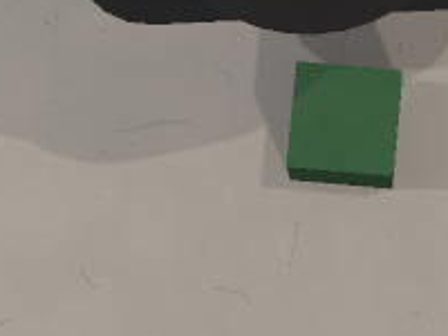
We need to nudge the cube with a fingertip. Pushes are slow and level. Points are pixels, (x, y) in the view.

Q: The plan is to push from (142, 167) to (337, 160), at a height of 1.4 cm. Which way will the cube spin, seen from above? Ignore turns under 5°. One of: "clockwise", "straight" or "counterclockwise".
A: counterclockwise
